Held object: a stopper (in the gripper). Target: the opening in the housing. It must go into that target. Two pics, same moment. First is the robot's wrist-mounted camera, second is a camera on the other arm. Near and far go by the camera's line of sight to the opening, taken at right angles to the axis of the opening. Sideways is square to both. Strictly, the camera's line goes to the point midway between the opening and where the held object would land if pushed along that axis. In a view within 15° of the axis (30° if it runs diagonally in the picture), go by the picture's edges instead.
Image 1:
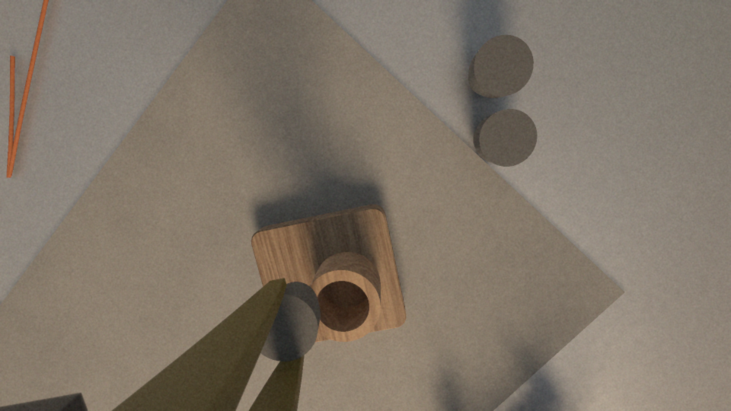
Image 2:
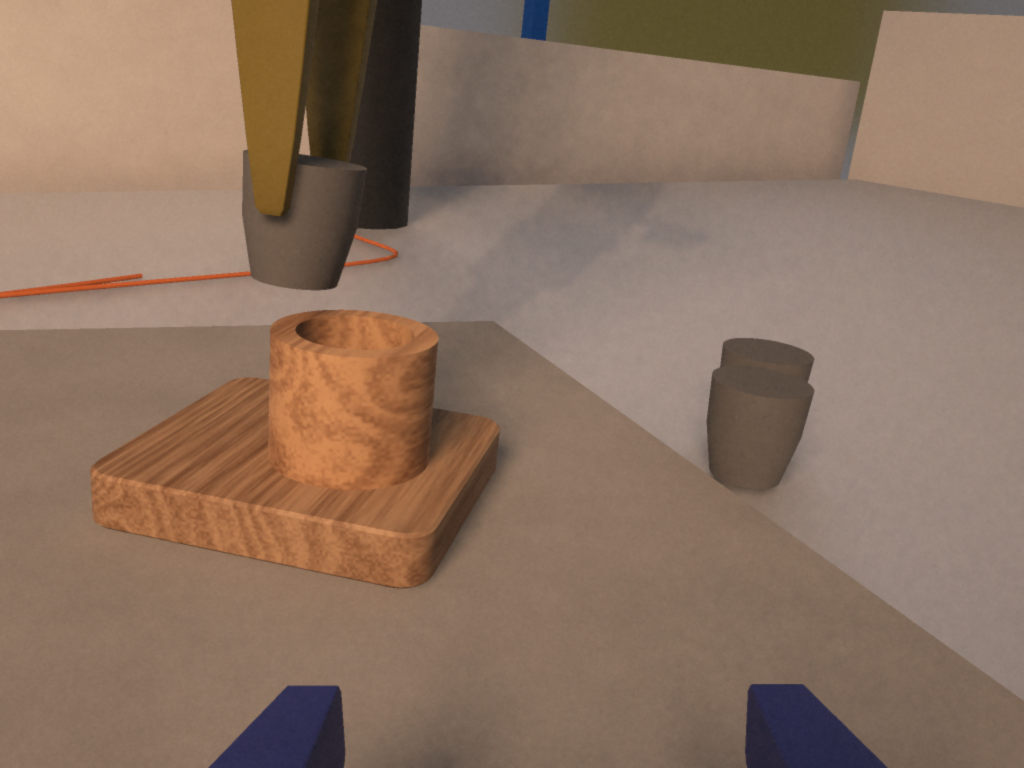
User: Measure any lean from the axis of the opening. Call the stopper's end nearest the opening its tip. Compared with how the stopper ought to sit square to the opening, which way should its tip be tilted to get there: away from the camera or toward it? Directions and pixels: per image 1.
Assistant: Toward it
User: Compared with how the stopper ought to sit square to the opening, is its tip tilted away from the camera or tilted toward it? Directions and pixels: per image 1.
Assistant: Away from the camera
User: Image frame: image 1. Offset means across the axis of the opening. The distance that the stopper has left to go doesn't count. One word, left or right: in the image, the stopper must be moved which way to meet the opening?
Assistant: right
